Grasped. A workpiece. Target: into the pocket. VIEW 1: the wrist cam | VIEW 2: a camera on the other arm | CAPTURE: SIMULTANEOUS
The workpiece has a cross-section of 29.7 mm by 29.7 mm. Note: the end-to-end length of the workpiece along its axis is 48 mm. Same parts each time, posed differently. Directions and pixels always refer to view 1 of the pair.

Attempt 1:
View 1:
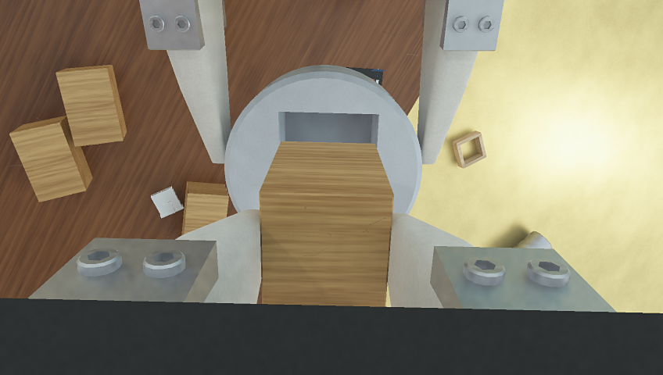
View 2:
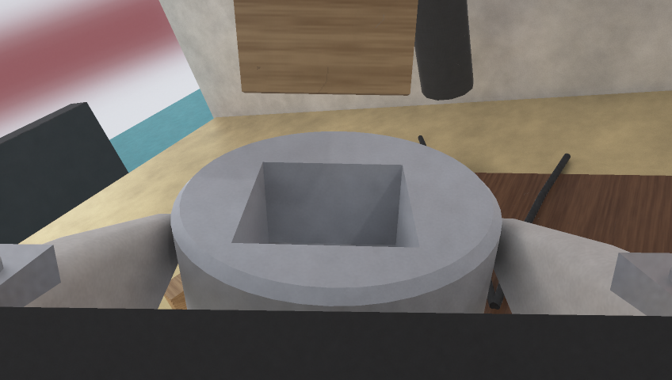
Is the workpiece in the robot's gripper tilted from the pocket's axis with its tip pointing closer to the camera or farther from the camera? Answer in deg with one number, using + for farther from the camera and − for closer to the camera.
0
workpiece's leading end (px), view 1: (326, 186)
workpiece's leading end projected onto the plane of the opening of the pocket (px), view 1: (327, 161)
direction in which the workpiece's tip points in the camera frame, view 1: [0.00, -0.33, 0.94]

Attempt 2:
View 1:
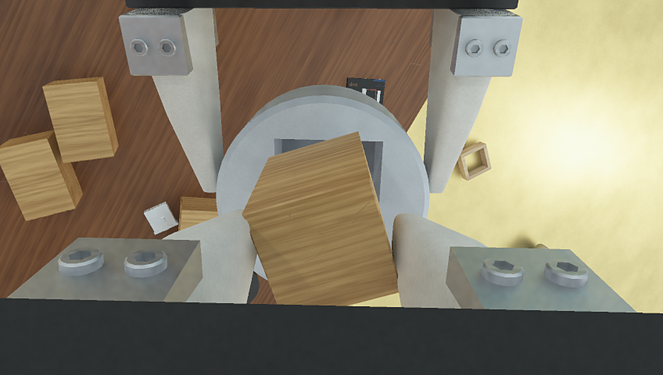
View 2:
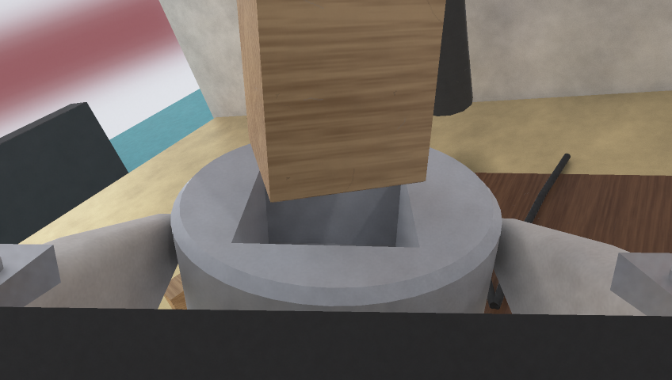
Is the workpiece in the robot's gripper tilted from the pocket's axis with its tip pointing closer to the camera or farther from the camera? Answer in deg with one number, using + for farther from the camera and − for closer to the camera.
0
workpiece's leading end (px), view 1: (326, 186)
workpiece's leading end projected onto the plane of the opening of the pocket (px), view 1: (327, 174)
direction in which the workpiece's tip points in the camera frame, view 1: [0.00, -0.33, 0.94]

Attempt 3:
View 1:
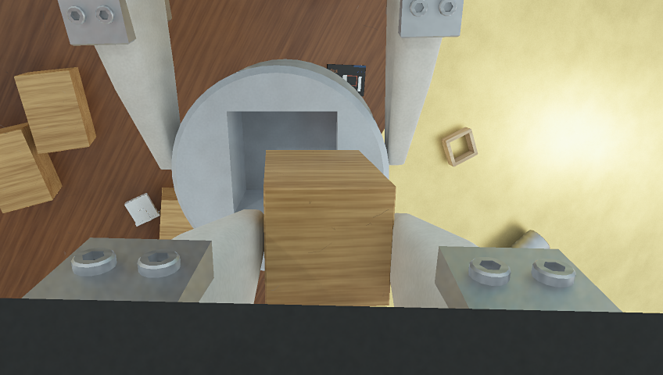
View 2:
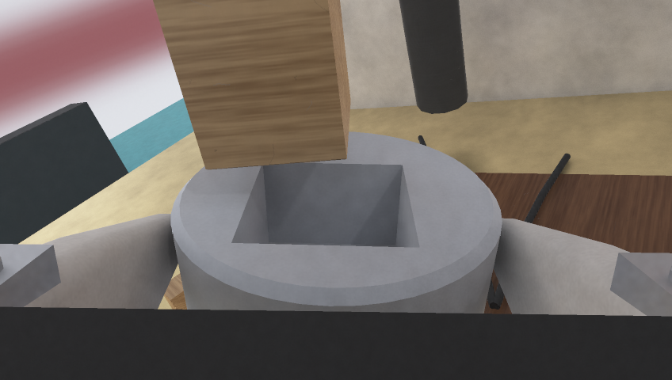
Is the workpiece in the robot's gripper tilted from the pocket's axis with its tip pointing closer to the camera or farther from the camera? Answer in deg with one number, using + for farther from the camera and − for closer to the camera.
+6
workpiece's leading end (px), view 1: (312, 194)
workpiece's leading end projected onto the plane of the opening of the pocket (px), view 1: (313, 181)
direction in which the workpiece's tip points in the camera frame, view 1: [-0.12, -0.25, 0.96]

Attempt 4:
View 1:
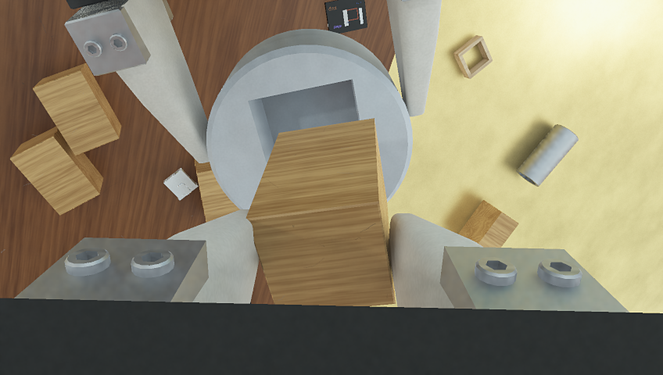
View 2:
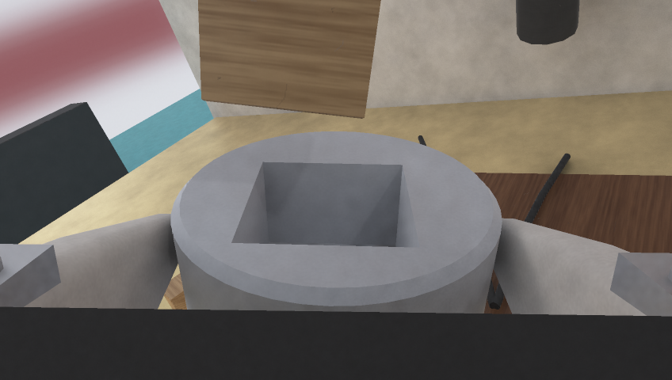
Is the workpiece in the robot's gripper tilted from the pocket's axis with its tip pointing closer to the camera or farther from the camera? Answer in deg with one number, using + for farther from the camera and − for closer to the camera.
-1
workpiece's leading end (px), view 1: (334, 167)
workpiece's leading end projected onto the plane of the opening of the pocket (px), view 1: (331, 136)
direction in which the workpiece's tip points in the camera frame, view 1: [0.06, -0.50, 0.86]

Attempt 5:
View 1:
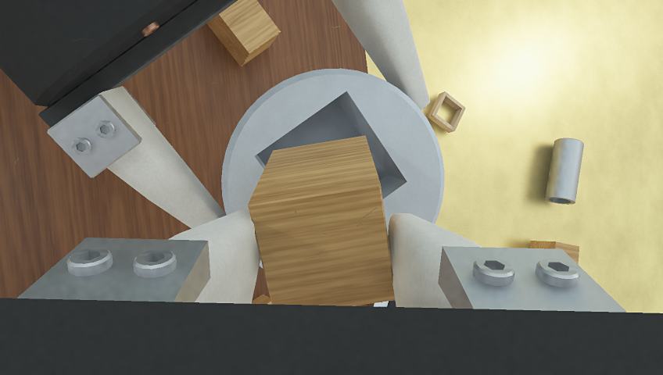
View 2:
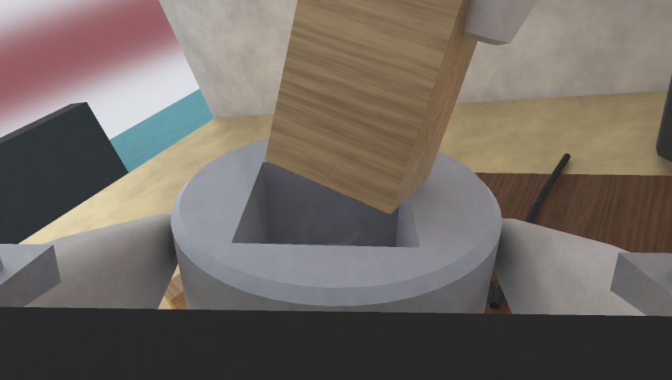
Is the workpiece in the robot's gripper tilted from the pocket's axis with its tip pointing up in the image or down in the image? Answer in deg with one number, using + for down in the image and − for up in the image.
-12
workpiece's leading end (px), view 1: (326, 186)
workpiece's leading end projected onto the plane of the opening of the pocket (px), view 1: (324, 184)
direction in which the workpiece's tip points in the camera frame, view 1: [0.00, -0.33, 0.94]

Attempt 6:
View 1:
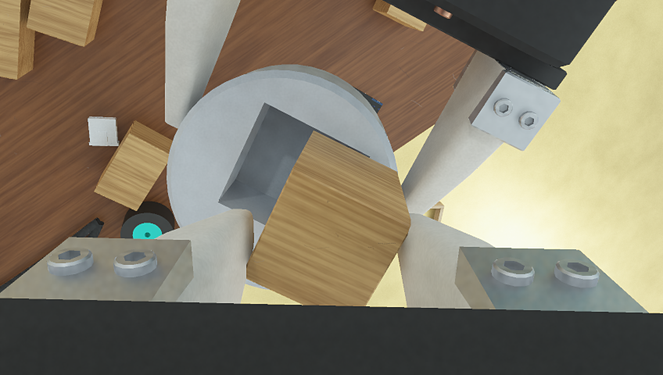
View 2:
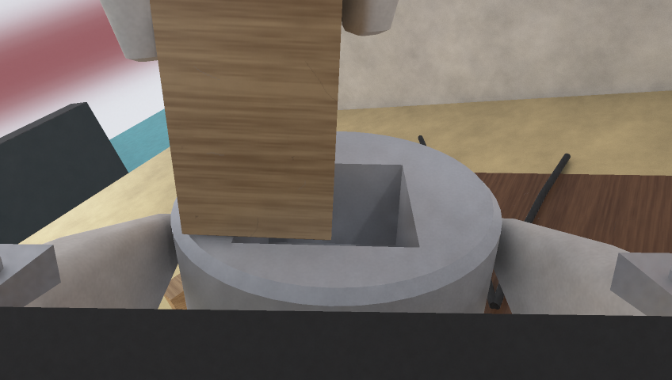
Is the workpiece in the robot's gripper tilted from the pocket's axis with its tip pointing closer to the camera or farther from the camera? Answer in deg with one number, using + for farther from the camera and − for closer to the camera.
+1
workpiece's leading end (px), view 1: (335, 190)
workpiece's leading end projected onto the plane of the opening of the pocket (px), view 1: (335, 189)
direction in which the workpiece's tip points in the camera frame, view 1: [0.06, -0.29, 0.95]
